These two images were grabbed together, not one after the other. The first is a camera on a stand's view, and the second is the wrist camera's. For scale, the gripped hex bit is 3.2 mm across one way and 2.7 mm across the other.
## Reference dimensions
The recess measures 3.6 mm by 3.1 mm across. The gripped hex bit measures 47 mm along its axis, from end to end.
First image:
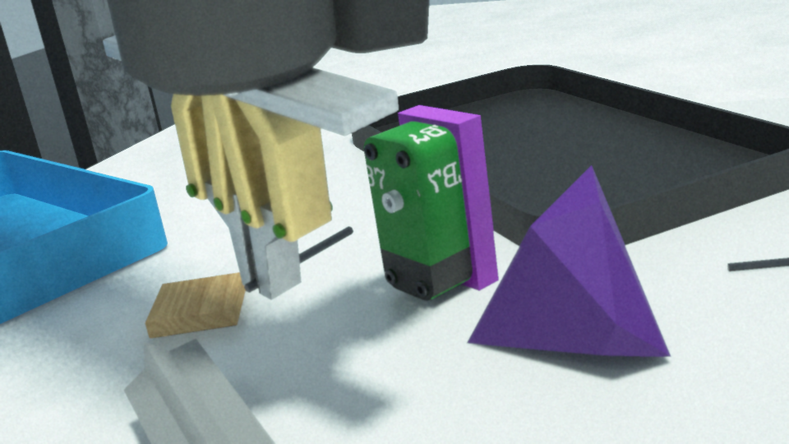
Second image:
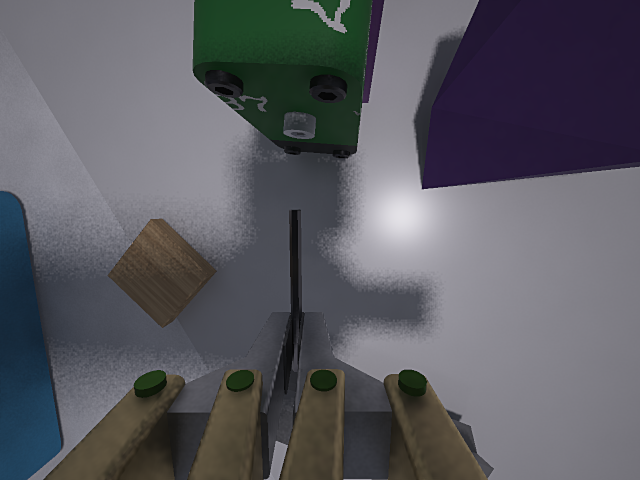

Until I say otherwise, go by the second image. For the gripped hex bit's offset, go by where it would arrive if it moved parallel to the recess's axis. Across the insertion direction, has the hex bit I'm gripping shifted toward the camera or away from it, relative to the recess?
It has shifted away from the camera.
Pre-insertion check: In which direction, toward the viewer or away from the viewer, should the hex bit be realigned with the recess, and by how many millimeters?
Toward the viewer, 3.7 mm
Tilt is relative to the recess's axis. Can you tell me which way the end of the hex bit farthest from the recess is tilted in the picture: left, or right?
Right
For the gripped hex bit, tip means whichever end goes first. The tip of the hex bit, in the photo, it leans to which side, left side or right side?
left
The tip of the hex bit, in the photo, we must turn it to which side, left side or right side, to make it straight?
right
